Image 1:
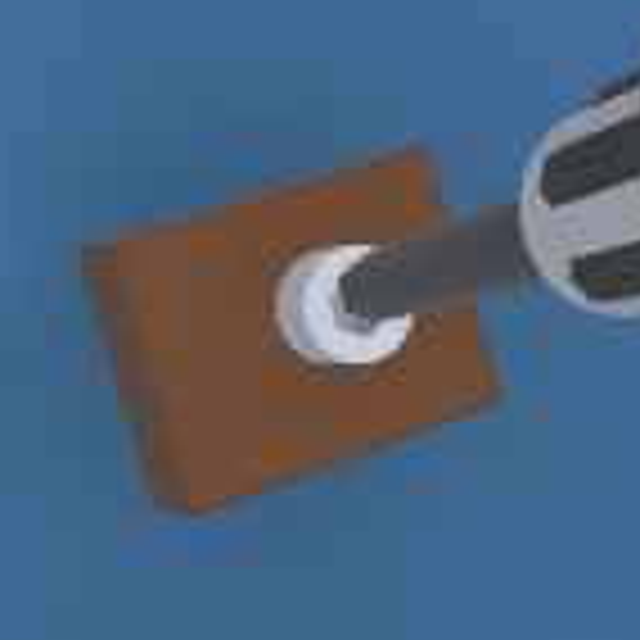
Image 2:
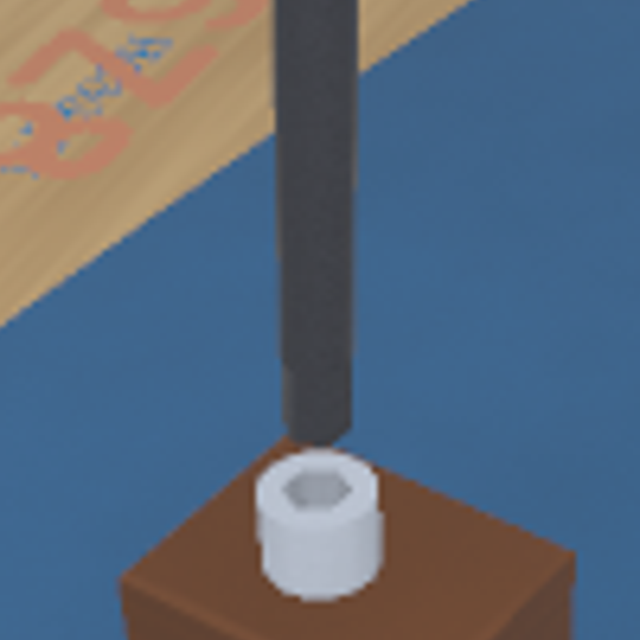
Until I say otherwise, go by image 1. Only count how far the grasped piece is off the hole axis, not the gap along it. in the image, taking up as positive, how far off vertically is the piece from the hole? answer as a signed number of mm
+1 mm

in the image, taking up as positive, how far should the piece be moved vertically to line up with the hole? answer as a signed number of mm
-1 mm

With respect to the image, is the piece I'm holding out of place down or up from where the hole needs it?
up

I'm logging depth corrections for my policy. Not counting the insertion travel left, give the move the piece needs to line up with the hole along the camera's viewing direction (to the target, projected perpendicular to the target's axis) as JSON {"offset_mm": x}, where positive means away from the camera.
{"offset_mm": 3}

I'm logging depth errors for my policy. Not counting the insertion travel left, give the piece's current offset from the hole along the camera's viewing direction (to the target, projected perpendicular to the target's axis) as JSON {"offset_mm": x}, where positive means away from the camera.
{"offset_mm": -3}

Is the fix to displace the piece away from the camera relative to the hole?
Yes

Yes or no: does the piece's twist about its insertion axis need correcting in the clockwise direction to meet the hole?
No

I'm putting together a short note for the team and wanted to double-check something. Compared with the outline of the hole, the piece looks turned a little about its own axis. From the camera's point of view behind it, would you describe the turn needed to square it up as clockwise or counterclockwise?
Counterclockwise

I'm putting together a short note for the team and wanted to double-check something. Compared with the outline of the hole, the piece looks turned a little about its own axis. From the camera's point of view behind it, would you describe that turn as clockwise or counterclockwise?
Clockwise

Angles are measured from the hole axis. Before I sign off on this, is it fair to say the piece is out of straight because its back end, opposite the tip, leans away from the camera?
No

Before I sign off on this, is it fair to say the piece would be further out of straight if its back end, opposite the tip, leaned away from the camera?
No

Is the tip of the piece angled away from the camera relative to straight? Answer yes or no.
yes

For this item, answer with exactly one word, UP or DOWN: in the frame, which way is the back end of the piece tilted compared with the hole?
UP
